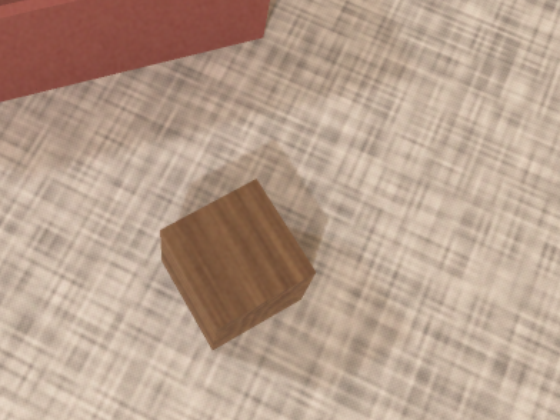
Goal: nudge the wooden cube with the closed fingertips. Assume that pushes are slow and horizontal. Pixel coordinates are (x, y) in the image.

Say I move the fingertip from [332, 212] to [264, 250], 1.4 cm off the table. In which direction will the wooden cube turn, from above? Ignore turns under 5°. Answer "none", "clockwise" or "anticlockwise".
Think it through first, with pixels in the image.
In the image, it goes mostly left.
The center of mass is at [234, 266].
The push's line passes through the center of mass.
Pushing left, through the center of mass, slides it with almost no turn.
Answer: none
